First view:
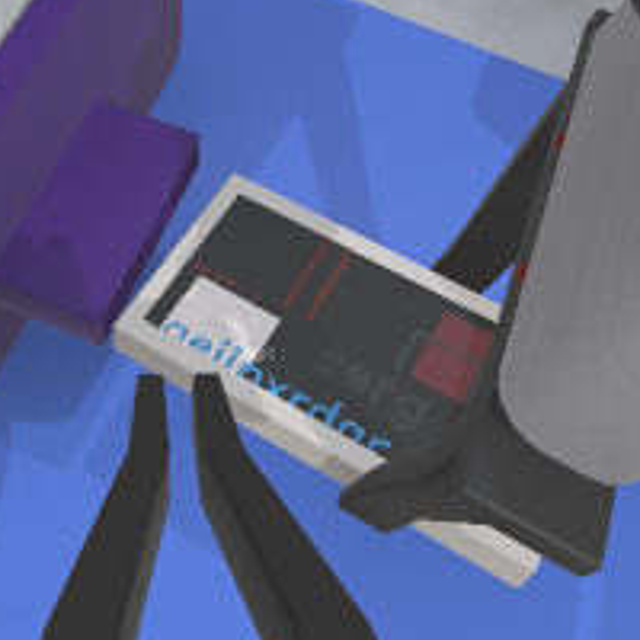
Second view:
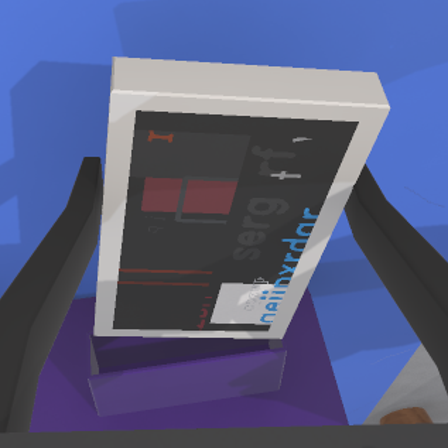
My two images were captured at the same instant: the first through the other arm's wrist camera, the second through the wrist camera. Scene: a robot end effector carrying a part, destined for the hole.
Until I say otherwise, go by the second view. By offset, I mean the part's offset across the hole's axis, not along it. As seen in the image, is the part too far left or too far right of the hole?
Too far right
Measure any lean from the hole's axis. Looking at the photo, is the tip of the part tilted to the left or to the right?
To the left.
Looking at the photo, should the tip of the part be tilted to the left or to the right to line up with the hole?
To the right.
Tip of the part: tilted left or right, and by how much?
Left by 8°
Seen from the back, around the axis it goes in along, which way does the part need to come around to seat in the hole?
Counterclockwise
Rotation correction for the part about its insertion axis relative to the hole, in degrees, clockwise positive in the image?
-5
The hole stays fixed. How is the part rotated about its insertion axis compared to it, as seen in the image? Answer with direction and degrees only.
clockwise 5 degrees
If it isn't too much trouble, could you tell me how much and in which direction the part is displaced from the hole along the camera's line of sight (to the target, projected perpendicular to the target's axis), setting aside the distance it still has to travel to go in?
3 mm away from the camera
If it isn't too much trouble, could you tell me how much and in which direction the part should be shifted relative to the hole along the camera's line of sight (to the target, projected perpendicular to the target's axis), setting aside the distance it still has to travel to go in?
3 mm toward the camera
